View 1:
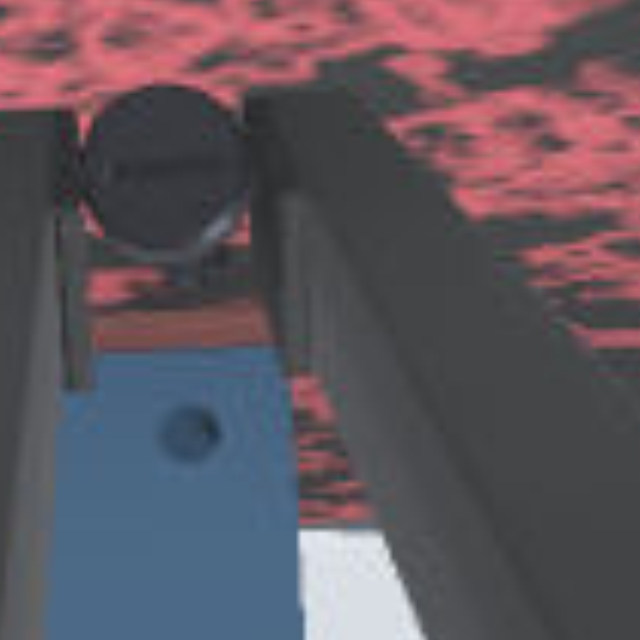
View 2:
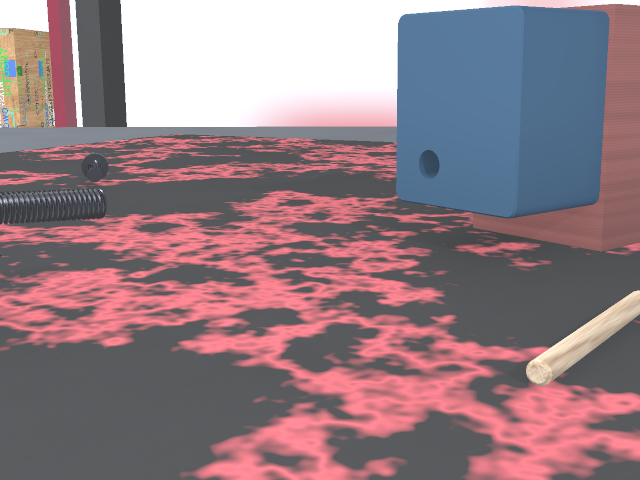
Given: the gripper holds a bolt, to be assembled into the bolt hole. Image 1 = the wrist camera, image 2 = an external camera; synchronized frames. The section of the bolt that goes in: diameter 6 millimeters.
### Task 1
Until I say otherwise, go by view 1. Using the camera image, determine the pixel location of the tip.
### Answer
(192, 254)
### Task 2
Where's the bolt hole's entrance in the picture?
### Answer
(188, 434)
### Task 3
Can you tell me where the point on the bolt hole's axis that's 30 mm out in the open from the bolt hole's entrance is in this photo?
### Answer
(184, 392)
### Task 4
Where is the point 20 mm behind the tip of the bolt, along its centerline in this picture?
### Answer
(177, 207)
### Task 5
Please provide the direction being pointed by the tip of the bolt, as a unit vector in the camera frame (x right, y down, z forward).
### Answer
[0.05, 0.31, 0.95]
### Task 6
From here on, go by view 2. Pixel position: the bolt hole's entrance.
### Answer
(428, 164)
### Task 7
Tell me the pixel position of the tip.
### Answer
(101, 203)
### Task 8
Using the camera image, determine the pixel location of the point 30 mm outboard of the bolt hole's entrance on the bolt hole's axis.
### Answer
(337, 173)
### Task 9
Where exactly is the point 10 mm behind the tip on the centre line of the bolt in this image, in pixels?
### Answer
(51, 205)
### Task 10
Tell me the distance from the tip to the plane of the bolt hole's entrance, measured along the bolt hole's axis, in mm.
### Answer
88
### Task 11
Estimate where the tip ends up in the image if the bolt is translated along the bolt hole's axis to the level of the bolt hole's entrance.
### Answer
(424, 169)
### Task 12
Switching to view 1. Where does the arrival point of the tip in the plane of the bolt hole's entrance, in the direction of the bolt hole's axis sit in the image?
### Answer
(200, 422)
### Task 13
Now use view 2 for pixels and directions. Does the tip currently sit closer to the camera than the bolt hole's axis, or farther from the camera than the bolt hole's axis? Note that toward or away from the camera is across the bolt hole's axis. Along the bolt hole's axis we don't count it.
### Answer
Farther
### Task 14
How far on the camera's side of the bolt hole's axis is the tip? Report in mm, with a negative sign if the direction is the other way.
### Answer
-2
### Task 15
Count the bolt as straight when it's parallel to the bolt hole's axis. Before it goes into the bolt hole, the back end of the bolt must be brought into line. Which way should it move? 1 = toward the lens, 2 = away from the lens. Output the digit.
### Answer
2
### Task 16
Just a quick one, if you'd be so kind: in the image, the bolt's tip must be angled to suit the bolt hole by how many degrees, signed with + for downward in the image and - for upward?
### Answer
-3°
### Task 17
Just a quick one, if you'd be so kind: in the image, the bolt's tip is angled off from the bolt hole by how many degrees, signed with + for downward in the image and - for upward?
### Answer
+3°
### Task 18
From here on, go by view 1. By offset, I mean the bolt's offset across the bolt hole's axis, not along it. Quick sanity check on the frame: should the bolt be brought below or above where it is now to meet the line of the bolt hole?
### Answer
Below
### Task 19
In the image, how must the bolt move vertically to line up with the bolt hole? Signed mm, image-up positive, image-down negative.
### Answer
-1 mm
